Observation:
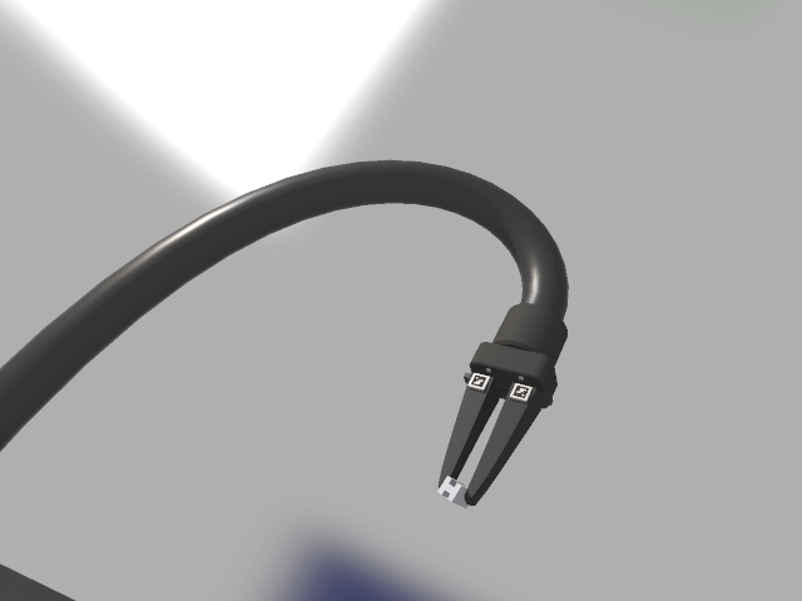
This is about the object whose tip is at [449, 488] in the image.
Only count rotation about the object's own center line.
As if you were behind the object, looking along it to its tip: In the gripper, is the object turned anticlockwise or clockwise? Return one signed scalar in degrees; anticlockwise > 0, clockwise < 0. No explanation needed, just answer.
14.6

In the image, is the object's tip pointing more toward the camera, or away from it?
toward

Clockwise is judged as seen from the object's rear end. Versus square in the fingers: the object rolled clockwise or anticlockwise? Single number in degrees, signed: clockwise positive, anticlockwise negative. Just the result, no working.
-14.6

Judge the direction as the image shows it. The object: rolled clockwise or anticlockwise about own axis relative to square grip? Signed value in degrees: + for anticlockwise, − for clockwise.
-14.6
